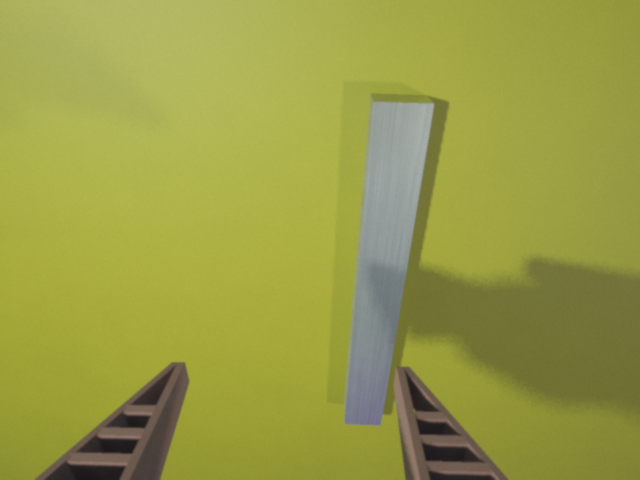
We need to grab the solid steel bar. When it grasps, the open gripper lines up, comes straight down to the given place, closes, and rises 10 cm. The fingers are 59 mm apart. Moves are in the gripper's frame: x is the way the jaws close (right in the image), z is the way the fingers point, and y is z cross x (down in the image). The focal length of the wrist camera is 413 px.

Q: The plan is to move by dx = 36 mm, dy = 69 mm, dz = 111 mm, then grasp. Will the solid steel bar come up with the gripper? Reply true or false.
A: true
